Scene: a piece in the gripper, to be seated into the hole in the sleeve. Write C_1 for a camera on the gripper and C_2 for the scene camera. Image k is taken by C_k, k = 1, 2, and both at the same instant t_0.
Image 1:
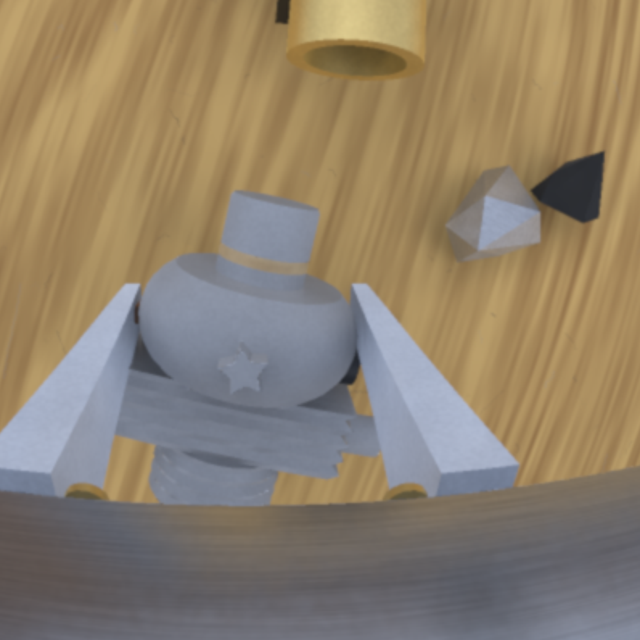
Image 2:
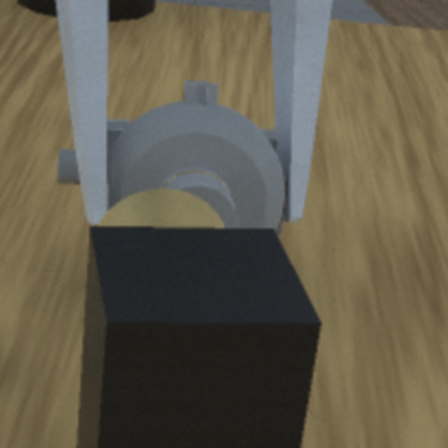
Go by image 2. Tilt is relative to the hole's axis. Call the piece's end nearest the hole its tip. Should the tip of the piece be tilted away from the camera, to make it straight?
Yes
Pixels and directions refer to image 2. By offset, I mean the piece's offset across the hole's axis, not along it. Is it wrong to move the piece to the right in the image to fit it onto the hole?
Yes
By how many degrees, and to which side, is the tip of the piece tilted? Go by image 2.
3° to the left
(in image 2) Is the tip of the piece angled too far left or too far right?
Too far left
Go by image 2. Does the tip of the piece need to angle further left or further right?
Further right
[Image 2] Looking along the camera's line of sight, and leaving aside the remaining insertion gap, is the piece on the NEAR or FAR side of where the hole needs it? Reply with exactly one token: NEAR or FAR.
FAR
